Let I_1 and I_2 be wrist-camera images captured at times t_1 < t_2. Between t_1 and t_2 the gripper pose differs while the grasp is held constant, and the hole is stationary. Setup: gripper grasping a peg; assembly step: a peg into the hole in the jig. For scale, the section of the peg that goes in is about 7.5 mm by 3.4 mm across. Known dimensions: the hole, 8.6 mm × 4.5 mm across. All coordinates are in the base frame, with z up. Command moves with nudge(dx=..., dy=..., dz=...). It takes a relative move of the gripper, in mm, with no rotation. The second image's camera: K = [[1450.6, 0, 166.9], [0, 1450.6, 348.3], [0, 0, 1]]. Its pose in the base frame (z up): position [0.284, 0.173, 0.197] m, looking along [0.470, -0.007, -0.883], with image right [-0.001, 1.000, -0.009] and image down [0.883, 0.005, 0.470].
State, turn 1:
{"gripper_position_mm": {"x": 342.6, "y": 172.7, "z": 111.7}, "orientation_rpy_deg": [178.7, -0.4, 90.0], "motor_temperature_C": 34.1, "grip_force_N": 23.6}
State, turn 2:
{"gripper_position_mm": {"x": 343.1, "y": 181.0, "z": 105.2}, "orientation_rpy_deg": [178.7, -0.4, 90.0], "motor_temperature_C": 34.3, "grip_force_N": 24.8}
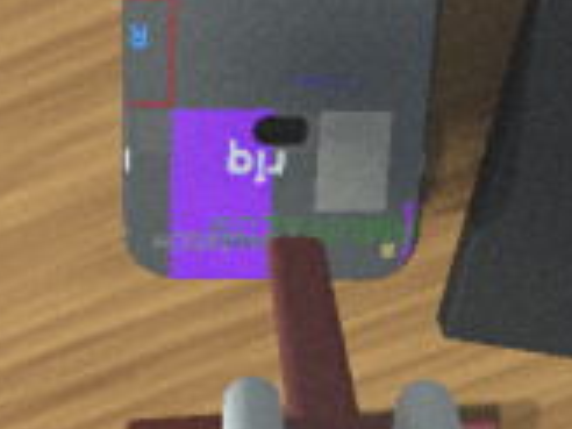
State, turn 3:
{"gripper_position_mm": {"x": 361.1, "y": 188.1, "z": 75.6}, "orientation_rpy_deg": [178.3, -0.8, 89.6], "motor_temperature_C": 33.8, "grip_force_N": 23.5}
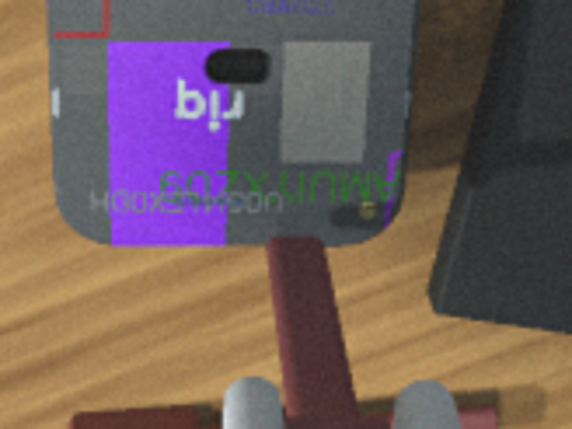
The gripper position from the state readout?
{"x": 361.1, "y": 188.1, "z": 75.6}
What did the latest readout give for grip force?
23.5 N
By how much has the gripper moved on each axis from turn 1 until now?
{"x": 18.5, "y": 15.4, "z": -36.1}
